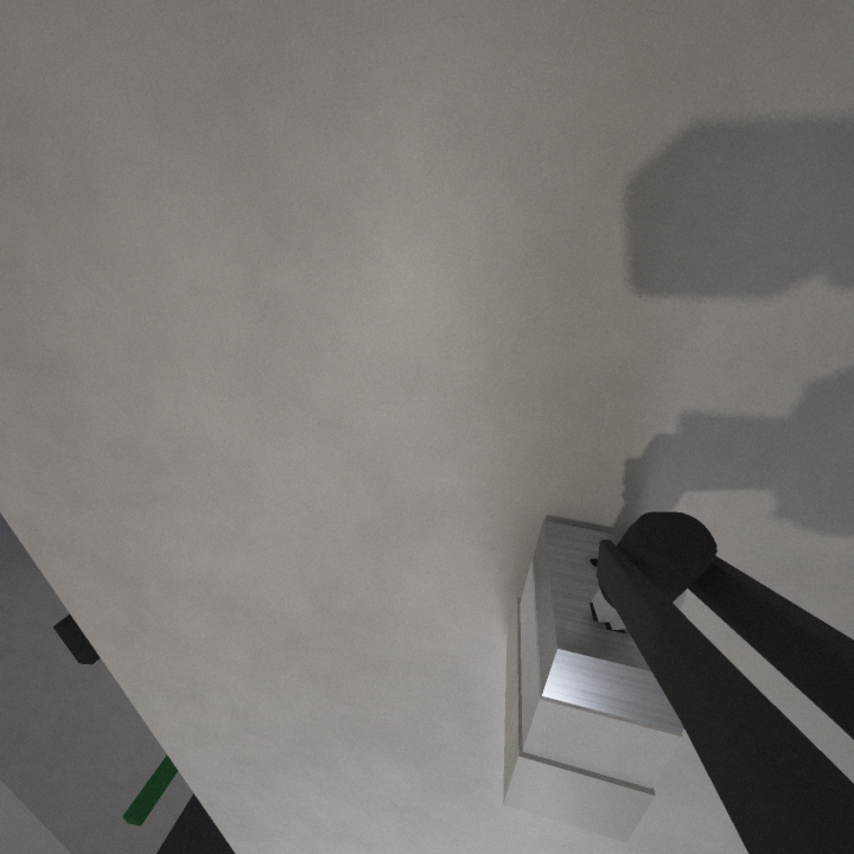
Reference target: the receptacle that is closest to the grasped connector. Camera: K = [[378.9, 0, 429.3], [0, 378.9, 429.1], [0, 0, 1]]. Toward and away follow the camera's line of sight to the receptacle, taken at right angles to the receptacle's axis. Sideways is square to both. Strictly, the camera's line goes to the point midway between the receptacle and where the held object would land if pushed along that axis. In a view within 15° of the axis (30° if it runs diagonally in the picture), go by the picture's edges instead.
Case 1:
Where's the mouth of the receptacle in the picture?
(611, 615)
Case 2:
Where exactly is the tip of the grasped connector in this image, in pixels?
(613, 610)
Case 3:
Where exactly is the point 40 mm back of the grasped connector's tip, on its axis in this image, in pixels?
(670, 542)
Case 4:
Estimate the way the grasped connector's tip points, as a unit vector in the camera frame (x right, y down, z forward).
[-0.01, 0.73, 0.68]
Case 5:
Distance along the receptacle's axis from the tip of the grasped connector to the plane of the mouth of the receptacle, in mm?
2.1 mm
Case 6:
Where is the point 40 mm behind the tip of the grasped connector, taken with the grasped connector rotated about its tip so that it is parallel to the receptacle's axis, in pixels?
(655, 503)
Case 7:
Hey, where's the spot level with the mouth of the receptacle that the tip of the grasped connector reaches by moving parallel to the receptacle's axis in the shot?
(611, 615)
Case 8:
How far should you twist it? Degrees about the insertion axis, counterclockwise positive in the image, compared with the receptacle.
-13.4
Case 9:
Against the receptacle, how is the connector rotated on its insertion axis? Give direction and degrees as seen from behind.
Anticlockwise 13.4°
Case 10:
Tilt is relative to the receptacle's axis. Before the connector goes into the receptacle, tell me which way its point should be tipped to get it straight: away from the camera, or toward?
Toward
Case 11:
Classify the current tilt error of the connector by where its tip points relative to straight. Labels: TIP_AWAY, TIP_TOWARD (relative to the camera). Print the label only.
TIP_AWAY
